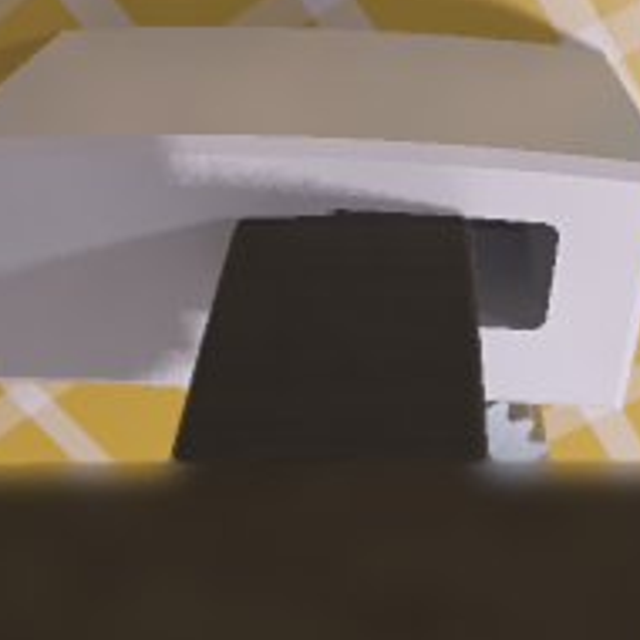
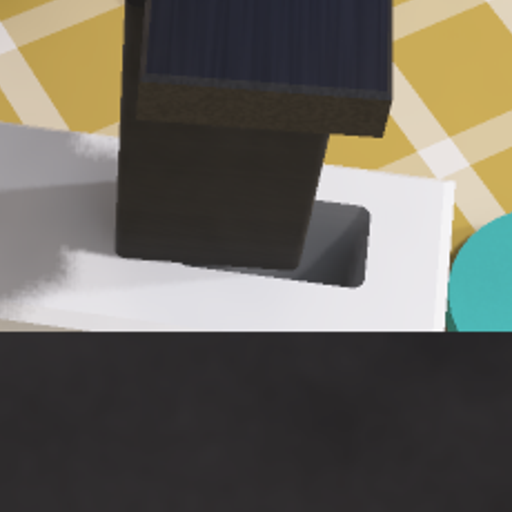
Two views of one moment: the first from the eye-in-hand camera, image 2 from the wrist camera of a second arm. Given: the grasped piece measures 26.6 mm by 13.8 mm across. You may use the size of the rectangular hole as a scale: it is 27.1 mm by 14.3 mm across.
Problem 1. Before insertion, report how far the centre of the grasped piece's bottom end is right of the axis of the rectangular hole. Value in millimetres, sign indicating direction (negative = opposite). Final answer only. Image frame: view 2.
-9.5
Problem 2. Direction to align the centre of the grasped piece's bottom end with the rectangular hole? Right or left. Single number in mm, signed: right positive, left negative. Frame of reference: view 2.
9.5
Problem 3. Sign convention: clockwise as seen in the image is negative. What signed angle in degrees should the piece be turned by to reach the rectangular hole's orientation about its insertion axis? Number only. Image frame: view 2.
-4
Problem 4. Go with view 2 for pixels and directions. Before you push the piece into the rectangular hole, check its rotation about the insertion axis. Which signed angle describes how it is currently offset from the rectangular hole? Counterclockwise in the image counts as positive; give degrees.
+4°
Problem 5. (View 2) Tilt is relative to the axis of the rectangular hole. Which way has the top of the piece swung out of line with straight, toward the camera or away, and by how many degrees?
Toward the camera, 5°
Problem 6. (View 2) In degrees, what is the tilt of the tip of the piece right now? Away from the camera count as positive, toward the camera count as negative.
+5°
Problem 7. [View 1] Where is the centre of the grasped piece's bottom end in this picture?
[354, 267]
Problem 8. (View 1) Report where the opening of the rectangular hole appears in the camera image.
[436, 271]
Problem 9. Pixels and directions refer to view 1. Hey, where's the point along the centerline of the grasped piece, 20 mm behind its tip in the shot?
[343, 374]
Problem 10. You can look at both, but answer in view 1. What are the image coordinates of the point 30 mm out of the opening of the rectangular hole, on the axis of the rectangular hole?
[442, 421]
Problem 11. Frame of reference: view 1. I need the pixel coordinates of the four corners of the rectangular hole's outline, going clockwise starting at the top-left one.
[320, 208], [561, 224], [544, 331], [317, 318]
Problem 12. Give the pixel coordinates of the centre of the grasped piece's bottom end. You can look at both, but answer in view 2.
[209, 222]
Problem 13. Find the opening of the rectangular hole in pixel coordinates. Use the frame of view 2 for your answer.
[273, 235]
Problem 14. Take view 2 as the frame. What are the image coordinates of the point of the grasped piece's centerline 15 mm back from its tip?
[216, 168]
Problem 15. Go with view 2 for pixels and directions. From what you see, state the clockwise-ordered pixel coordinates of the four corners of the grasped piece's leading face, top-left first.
[120, 173], [303, 187], [300, 271], [113, 257]
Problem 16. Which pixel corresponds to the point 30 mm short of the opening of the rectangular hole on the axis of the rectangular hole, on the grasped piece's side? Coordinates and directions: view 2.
[298, 106]
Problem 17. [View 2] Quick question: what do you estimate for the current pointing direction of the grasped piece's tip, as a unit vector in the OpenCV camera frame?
[-0.01, 0.37, 0.93]
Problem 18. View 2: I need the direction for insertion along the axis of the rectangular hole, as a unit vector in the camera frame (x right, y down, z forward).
[-0.02, 0.45, 0.89]
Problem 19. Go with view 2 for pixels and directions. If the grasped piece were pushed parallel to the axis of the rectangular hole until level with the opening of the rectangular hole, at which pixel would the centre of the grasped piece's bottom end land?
[208, 225]
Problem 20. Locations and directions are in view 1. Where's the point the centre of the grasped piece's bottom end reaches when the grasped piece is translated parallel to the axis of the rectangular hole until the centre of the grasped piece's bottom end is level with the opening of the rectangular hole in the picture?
[354, 264]
